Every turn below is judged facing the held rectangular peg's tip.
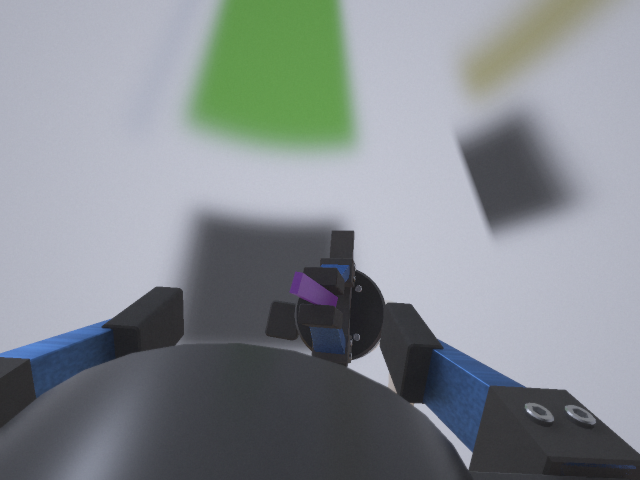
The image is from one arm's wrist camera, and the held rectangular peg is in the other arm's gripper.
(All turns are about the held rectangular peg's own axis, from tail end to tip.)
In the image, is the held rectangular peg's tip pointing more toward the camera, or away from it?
toward
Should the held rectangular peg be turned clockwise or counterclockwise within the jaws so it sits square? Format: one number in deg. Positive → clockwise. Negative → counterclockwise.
-9.7
